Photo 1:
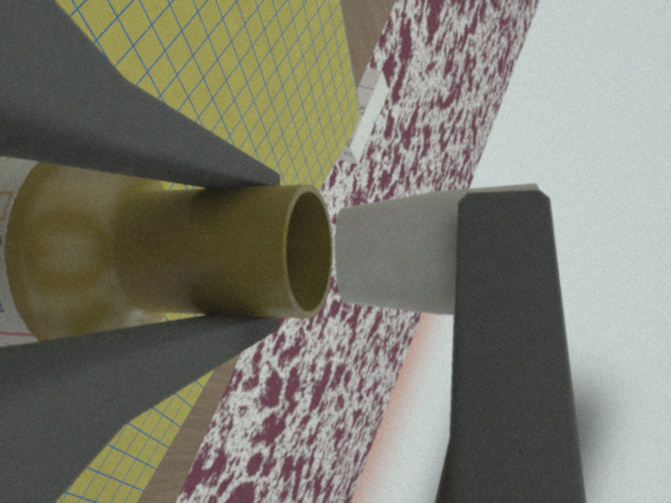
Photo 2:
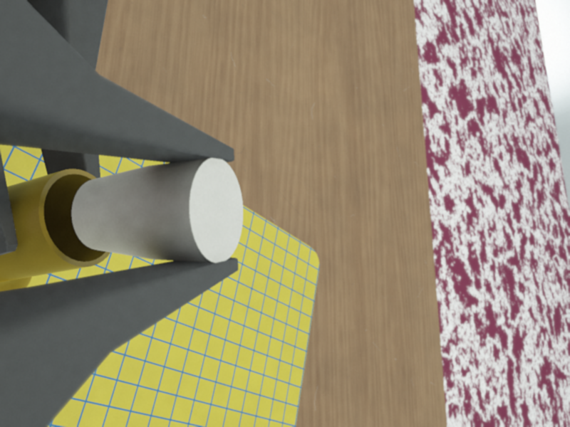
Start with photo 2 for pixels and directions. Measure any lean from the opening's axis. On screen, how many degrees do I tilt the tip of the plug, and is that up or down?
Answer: 8°, down
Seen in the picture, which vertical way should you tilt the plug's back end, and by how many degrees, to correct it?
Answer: Up, 8°
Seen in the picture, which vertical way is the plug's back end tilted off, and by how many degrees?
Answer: Down, 8°
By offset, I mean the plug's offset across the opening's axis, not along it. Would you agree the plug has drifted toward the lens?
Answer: Yes
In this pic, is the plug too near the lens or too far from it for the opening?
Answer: Too near
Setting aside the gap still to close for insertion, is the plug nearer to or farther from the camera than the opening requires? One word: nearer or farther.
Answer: nearer
